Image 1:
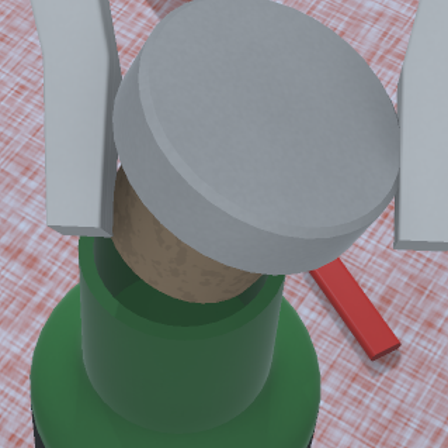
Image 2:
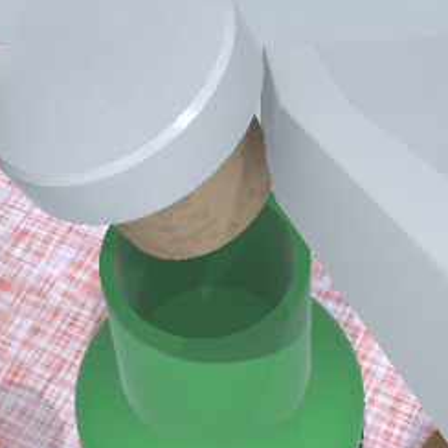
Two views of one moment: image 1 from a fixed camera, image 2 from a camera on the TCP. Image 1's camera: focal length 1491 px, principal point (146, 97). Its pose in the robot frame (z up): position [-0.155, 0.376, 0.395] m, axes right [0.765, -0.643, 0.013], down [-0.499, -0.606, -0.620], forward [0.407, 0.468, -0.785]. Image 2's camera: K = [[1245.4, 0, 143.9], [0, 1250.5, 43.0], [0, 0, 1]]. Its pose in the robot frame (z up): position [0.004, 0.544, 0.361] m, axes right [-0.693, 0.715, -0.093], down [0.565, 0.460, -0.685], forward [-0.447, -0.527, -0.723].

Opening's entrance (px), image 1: (183, 247)
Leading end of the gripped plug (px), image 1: (187, 225)
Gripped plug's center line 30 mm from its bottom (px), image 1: (275, 109)
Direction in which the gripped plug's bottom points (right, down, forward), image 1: [-0.36, 0.56, 0.74]
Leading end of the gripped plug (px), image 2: (194, 183)
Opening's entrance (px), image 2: (204, 257)
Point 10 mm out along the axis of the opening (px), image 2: (200, 218)
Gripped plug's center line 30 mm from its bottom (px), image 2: (100, 60)
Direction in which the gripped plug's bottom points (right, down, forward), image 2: [0.44, 0.61, 0.67]
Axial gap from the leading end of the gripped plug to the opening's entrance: 0.0128 m
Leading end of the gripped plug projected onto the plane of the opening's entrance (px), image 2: (199, 233)
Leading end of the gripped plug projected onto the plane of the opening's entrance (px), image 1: (184, 272)
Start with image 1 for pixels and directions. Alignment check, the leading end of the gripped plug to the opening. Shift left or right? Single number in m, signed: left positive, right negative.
0.0004
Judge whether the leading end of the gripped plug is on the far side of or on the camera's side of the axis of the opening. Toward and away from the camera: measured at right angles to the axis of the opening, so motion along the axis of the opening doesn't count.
Camera's side
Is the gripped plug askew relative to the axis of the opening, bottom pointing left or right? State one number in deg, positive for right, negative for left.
-21
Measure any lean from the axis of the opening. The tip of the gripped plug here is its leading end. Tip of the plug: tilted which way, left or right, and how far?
21° to the left
